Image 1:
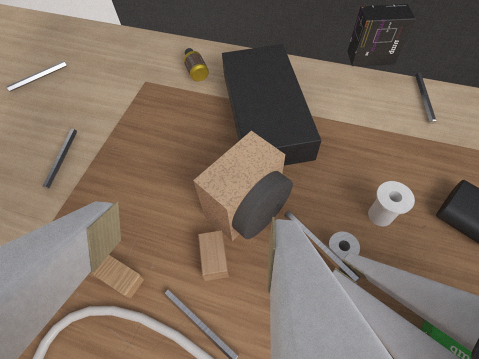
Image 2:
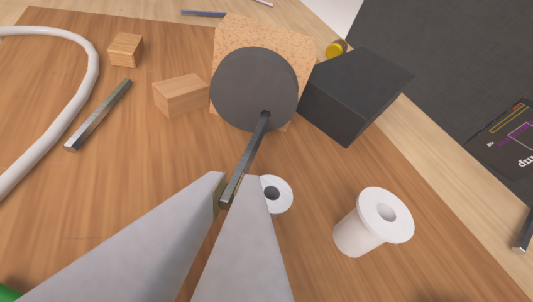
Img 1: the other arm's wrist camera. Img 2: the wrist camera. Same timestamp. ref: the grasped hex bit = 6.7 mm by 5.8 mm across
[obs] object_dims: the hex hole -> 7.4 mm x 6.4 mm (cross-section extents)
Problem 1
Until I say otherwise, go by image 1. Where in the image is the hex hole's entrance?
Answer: (277, 206)
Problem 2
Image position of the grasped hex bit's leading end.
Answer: (287, 212)
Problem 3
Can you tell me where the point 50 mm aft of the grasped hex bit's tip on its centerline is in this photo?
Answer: (336, 260)
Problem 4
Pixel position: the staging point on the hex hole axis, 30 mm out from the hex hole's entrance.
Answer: (307, 231)
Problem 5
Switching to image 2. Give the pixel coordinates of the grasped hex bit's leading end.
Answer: (264, 120)
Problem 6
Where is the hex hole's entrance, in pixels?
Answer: (265, 114)
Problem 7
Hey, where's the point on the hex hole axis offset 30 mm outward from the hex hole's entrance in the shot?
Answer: (259, 147)
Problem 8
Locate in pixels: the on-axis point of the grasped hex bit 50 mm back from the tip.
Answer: (239, 174)
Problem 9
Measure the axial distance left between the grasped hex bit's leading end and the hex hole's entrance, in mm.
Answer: 9.6 mm
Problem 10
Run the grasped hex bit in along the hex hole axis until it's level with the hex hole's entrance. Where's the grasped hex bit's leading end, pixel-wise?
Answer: (266, 111)
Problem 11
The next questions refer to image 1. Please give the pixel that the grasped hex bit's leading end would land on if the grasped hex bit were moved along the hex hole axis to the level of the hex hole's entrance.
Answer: (277, 205)
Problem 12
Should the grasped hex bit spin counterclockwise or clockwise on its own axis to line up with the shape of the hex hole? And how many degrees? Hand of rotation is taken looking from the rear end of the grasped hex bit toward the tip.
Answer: Hard to tell from this view: somewhere between 31° clockwise and 2° clockwise. A closer look or another angle would help.
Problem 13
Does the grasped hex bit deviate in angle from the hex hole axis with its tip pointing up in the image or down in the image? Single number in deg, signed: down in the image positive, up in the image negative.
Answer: -5
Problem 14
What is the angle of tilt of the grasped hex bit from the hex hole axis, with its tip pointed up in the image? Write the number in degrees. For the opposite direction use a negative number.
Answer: 5
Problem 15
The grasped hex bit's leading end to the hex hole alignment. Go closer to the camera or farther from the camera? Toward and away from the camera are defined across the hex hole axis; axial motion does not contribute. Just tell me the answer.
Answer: Farther
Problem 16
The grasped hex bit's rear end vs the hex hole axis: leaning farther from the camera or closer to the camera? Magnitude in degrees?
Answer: Closer, 10°
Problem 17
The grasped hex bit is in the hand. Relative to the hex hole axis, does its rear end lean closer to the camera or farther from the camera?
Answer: Closer
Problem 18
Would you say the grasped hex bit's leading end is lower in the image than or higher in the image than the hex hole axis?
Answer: Higher
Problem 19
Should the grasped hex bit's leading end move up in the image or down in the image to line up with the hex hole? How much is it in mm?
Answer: Down, 1.0 mm
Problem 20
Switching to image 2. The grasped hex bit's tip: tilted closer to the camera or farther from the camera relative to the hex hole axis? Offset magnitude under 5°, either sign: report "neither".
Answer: Farther
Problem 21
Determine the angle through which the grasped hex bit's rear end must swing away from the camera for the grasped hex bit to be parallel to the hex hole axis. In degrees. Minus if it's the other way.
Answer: 8
